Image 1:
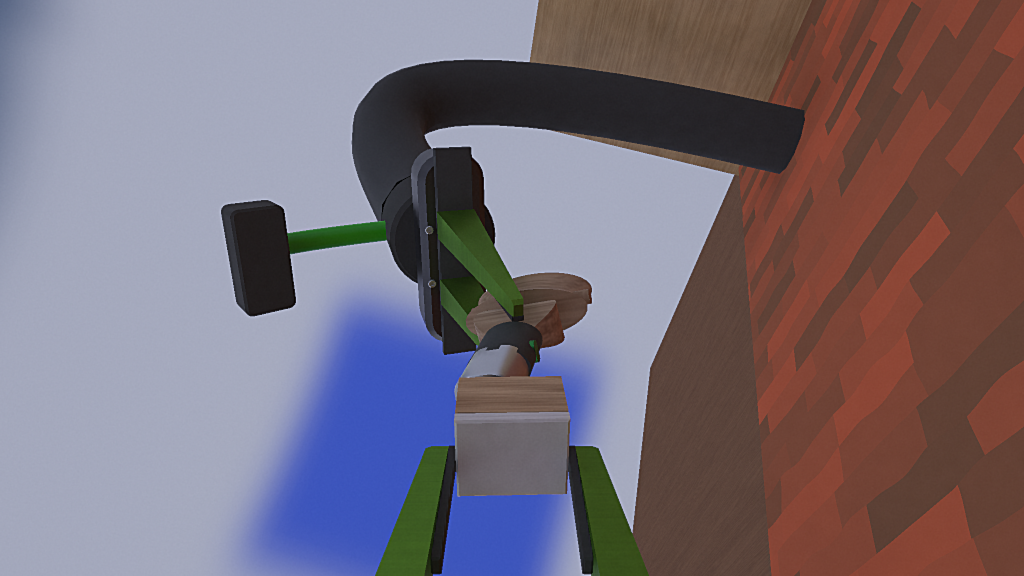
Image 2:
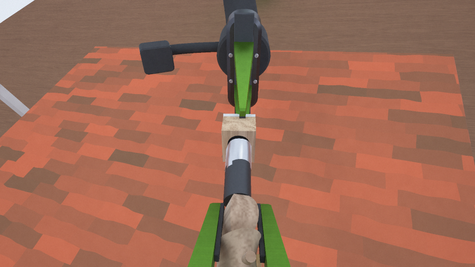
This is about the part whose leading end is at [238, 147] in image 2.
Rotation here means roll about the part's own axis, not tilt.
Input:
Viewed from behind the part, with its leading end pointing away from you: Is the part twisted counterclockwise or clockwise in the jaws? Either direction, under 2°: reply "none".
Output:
Clockwise
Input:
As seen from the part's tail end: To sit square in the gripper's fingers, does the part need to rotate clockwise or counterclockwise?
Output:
Counterclockwise
